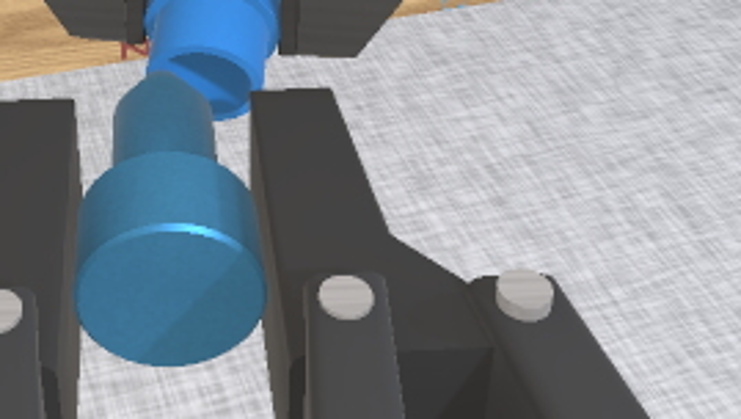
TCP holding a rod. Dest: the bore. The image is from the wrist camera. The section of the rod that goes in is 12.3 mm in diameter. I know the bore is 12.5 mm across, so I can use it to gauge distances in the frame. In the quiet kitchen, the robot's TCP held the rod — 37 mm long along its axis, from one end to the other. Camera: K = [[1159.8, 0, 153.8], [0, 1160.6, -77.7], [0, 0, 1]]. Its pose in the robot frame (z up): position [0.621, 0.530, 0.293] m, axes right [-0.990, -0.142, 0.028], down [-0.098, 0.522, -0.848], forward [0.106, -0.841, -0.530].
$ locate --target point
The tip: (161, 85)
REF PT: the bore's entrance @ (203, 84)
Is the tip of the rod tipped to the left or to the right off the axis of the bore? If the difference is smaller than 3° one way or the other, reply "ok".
left

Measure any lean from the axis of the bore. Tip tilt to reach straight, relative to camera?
17° toward the camera.

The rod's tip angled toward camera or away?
away

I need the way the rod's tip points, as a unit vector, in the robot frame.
[0.16, -0.98, -0.08]

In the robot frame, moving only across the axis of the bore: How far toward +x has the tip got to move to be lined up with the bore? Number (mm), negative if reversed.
-5.3

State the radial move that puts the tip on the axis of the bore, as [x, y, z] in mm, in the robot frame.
[-5.3, 0.0, -0.1]
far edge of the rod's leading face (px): (160, 100)
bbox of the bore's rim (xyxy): [155, 52, 252, 115]
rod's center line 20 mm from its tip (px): (165, 189)
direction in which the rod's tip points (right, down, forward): [-0.02, -0.46, 0.89]
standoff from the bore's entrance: 0.9 mm
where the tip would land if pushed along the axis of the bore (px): (162, 79)
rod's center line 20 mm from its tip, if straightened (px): (137, 221)
